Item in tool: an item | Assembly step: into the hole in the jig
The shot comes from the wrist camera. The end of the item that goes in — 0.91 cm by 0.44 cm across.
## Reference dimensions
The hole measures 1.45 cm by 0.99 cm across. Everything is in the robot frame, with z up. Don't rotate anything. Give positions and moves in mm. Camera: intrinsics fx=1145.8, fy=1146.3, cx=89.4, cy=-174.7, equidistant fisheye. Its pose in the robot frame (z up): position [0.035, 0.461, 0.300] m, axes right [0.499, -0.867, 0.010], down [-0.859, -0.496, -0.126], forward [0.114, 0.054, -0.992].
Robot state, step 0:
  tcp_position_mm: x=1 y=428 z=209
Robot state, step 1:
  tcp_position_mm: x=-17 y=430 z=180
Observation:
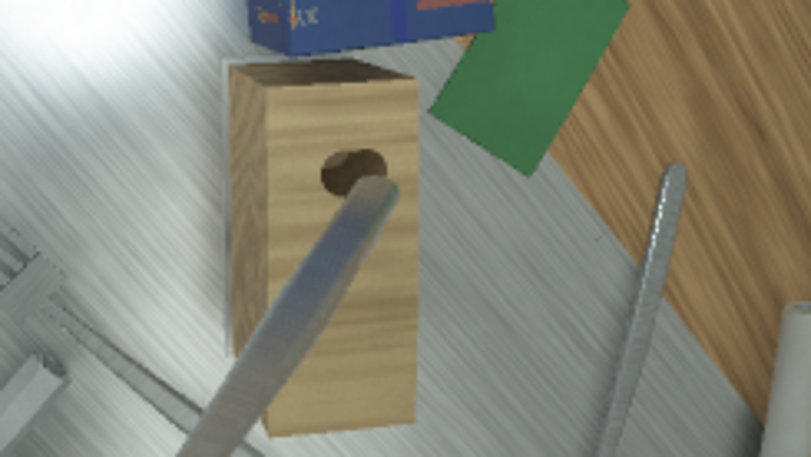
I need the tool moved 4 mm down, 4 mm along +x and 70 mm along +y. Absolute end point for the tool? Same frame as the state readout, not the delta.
x=-13 y=500 z=176
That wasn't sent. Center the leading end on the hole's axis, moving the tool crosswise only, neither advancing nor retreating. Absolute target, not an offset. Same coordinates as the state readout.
x=-19 y=429 z=180
